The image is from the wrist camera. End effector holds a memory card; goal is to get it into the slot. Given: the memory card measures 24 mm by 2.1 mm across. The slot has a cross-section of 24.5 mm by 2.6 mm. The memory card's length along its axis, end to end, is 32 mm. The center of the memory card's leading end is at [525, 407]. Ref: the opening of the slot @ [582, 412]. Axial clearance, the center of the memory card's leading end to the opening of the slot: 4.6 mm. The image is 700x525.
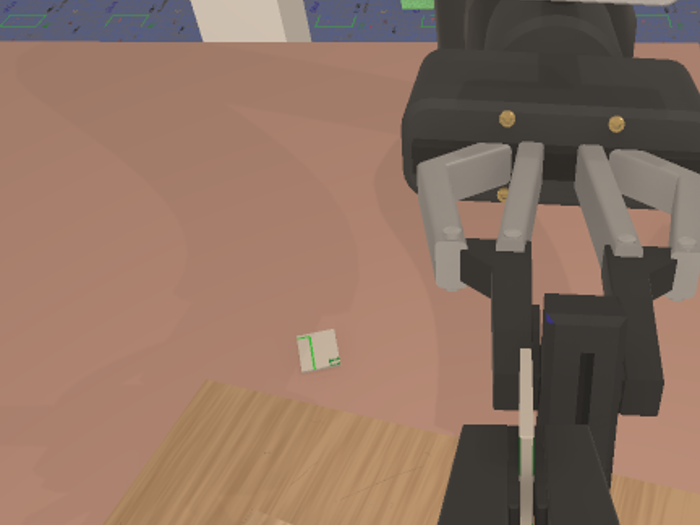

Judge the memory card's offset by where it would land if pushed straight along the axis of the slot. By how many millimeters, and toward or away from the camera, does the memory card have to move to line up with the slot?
4.5 mm away from the camera.
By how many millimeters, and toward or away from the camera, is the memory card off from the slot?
4.5 mm toward the camera.
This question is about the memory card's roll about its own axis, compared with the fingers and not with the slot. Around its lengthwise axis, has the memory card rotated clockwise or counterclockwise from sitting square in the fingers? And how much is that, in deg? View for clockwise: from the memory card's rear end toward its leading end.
0 degrees
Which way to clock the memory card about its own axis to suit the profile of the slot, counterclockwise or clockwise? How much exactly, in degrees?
2 degrees clockwise
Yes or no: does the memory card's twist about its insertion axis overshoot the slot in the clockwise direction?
No
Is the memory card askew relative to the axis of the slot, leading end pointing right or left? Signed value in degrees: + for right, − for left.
1
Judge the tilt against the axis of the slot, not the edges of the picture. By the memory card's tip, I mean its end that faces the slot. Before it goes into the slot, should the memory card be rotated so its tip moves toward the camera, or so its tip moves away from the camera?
It should be rotated so its tip moves away from the camera.
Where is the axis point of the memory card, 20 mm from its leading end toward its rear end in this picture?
[525, 463]
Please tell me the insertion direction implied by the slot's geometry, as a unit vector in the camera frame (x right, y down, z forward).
[0.00, -0.37, 0.93]
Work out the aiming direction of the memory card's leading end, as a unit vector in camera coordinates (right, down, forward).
[0.00, -0.45, 0.90]
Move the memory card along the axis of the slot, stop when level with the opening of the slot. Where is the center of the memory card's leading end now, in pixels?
[524, 397]
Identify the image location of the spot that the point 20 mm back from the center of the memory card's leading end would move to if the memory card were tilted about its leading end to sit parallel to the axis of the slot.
[526, 455]
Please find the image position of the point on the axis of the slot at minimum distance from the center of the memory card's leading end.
[584, 422]
